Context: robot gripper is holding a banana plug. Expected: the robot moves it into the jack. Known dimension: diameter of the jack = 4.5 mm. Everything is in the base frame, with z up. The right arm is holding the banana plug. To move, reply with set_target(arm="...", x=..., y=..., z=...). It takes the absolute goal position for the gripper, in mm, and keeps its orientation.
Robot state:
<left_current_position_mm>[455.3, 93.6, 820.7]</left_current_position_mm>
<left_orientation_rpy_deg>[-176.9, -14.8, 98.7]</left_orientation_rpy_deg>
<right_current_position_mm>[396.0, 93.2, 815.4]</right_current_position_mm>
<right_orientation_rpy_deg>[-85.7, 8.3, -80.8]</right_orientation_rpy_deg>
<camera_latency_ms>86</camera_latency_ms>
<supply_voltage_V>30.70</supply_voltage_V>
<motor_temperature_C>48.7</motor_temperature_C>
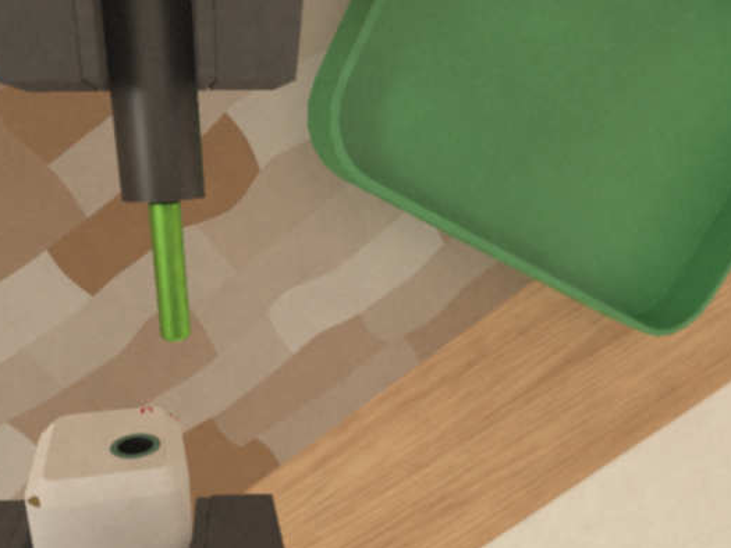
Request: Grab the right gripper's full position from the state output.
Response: [396.0, 93.2, 815.4]
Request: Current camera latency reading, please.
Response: 86 ms
